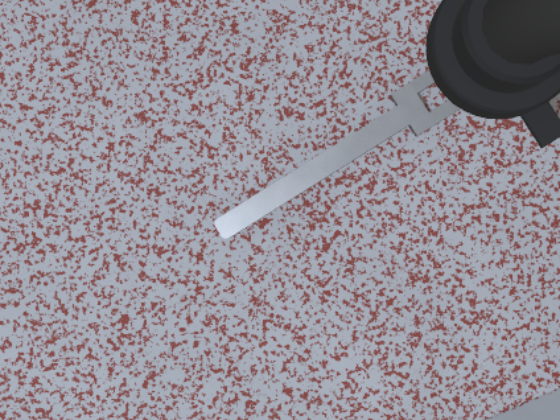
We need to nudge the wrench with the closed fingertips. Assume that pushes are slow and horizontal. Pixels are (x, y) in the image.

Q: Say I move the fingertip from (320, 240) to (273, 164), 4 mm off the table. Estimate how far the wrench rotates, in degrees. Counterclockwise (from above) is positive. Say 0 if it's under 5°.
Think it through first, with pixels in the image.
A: In the image, it goes mostly up.
The center of mass is at (343, 153).
The push's line passes left of the center of mass.
Pushing up, left of the center of mass, turns it clockwise.
Answer: -21
